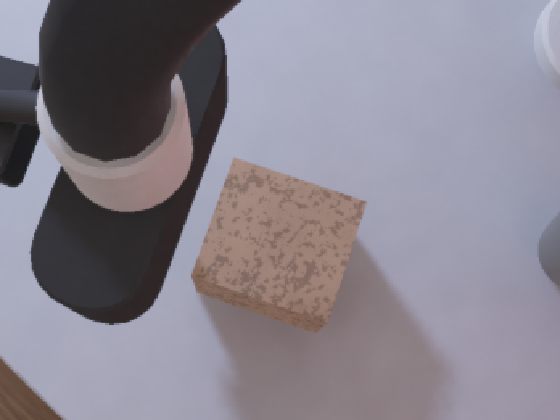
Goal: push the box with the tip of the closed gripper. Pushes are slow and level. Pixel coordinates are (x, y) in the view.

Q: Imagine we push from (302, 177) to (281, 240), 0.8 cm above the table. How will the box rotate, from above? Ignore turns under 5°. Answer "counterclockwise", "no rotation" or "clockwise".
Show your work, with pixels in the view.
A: In the view, it goes mostly down.
The center of mass is at (276, 249). Projected to the push's height, it's at (274, 257).
The push's line passes through the center of mass.
Pushing down, through the center of mass, slides it with almost no turn.
Answer: no rotation
